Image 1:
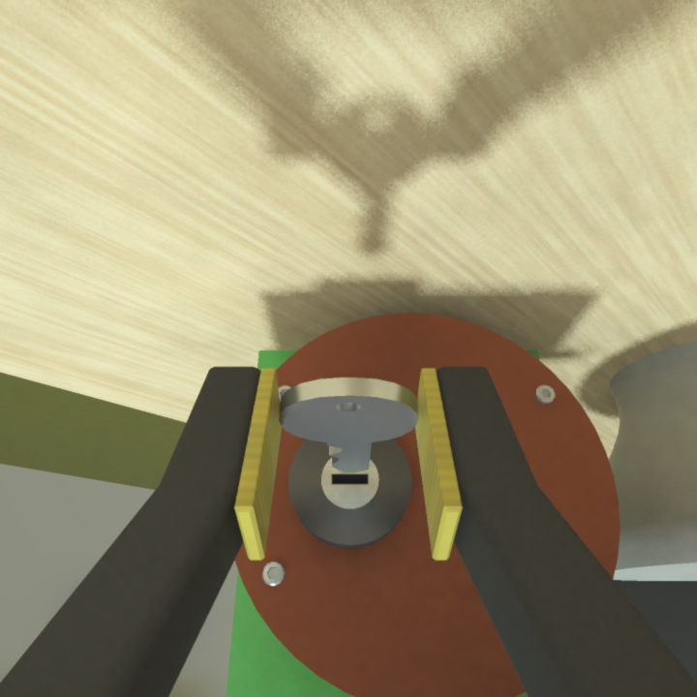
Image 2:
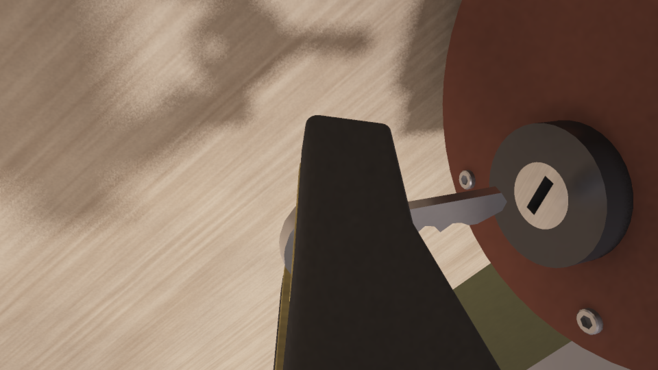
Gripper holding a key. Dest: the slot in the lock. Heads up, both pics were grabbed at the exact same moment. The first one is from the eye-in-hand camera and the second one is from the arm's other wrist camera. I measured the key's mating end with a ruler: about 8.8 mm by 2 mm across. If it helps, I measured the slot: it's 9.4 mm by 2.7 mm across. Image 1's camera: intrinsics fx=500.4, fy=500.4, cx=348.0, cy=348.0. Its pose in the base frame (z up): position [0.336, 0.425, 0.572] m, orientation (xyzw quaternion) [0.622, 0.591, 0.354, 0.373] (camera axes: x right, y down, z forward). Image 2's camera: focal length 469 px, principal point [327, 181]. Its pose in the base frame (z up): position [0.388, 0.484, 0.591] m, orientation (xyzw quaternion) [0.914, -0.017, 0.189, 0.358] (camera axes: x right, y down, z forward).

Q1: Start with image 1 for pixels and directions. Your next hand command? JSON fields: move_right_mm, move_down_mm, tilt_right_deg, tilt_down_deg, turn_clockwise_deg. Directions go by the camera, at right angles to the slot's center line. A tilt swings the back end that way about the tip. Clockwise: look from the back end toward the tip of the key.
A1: {"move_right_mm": 0.0, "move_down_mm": 0.0, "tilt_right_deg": 0, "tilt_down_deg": 0, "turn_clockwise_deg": 0}
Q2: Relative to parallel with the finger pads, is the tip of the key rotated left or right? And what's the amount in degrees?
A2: Right, 0.5°
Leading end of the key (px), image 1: [349, 468]
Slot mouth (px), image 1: [350, 479]
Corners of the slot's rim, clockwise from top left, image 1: [331, 474], [368, 474], [368, 484], [331, 484]
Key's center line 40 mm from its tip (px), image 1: [348, 406]
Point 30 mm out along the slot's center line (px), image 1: [350, 443]
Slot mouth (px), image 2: [539, 195]
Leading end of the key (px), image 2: [501, 202]
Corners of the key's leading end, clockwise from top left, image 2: [501, 195], [507, 201], [502, 210], [496, 204]
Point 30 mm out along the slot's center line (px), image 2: [423, 217]
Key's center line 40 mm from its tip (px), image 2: [325, 236]
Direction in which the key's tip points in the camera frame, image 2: [0.92, -0.13, 0.36]
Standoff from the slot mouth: 10.6 mm
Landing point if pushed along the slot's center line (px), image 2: [539, 195]
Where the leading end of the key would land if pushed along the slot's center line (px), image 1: [349, 479]
